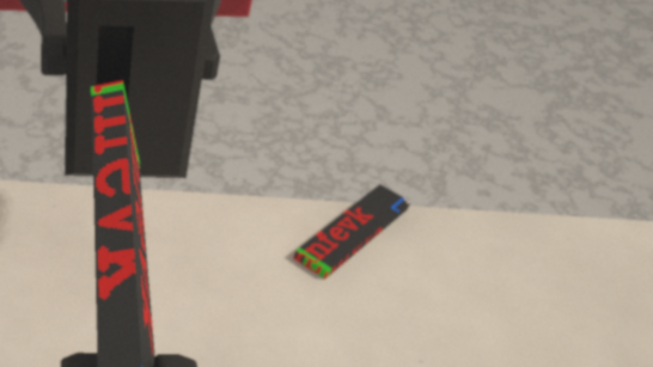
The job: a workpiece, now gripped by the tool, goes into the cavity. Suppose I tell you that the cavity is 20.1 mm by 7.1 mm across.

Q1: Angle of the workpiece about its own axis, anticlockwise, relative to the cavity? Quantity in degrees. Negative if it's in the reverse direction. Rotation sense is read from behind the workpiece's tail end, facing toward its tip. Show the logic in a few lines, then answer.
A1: Across its tip, its midline runs from x=105, y=124 to x=127, y=120
Matched to the cavity, that would run from x=105, y=122 to x=127, y=123
So it's rolled about 14° anticlockwise
=> 14
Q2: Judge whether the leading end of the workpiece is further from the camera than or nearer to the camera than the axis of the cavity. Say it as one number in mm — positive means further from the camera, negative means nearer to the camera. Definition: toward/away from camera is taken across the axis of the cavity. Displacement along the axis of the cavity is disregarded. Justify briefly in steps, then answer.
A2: Tip at x=116, y=122, cavity at x=113, y=73
Gap along the axis ≈ 19.0 mm
Pushed straight in, it lands at x=112, y=75
Its miss has a component of 2.3 px further from the camera
Scale that way ≈ 4.46 px/mm
Offset = 2.3 / 4.46 = 0.5 mm
=> 0.5
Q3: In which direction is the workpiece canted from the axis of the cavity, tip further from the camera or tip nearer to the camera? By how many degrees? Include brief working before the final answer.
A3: If it were straight, the workpiece would be seen about 30° from end-on
It's seen about 37° from end-on
Its tail end leans 37 - 30 = 7° further from the camera, so its tip points nearer to the camera
=> nearer, 7°
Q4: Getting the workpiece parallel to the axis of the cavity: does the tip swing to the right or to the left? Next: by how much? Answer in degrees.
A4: left, 1°
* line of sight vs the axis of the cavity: 27°
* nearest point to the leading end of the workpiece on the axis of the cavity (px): x=117, y=120
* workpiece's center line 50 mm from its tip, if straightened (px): x=129, y=303
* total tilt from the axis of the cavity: 7°
